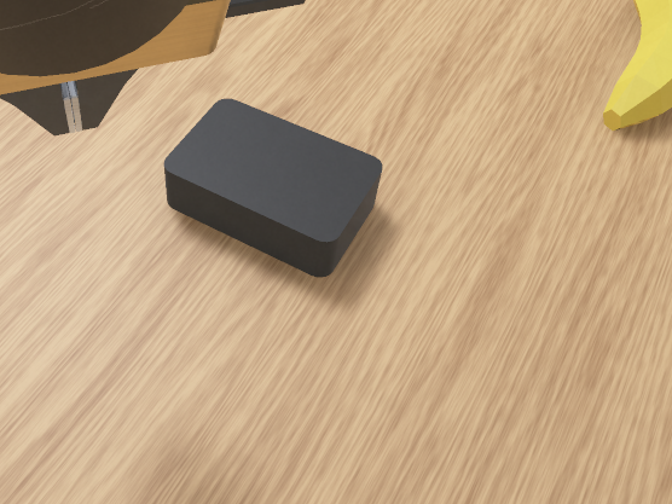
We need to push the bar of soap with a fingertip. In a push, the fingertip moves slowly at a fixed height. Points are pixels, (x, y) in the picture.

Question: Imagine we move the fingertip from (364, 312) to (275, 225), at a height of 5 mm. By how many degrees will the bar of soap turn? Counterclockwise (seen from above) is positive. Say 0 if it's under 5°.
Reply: -8
